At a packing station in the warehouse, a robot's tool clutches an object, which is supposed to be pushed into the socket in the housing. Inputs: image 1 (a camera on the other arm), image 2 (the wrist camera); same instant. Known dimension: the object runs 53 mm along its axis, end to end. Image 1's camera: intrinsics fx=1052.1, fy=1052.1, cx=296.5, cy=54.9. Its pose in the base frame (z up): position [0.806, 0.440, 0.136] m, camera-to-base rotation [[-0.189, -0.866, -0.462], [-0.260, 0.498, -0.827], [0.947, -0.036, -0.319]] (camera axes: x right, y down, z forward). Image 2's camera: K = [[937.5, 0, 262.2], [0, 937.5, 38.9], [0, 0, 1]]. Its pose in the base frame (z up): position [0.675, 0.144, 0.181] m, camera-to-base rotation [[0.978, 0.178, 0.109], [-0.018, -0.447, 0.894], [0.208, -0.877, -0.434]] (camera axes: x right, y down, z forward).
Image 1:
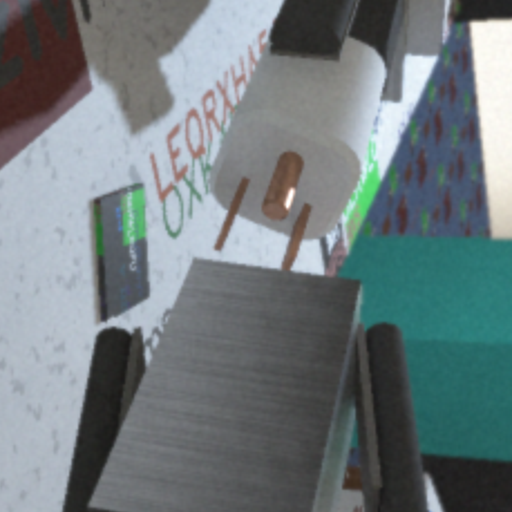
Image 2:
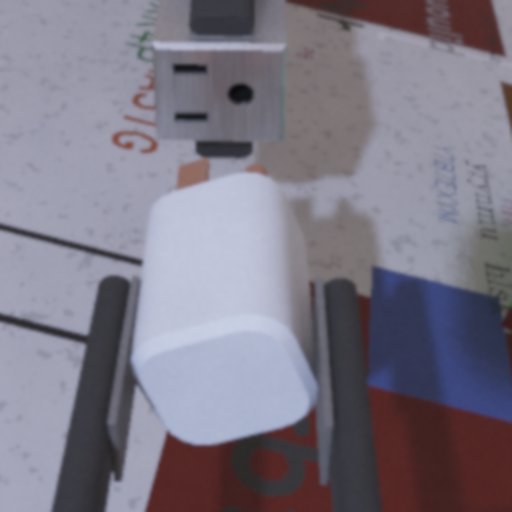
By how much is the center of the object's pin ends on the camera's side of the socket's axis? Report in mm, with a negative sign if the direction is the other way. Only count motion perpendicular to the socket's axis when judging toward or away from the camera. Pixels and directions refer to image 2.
-7
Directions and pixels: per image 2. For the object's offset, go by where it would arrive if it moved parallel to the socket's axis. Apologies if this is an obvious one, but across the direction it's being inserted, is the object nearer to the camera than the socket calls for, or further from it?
further
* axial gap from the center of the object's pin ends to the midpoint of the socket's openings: 20 mm
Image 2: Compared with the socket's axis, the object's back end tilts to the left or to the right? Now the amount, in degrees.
1° right
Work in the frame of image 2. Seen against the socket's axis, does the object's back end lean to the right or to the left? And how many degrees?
1° right
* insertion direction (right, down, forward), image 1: [-0.20, 0.49, -0.85]
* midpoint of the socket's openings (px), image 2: [214, 94]
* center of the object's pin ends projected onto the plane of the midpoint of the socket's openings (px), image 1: [235, 315]
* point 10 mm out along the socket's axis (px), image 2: [212, 120]
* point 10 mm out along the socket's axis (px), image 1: [294, 296]
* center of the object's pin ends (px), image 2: [228, 179]
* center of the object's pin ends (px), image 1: [263, 234]
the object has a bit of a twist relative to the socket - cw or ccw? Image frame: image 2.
ccw
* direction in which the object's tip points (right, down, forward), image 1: [-0.20, 0.51, -0.84]
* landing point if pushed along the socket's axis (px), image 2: [231, 122]
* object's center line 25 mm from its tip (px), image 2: [227, 265]
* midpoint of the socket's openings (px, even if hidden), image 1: [281, 339]
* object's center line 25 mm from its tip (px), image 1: [292, 151]
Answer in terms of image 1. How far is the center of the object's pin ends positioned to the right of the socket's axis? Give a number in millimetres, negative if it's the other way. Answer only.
-8
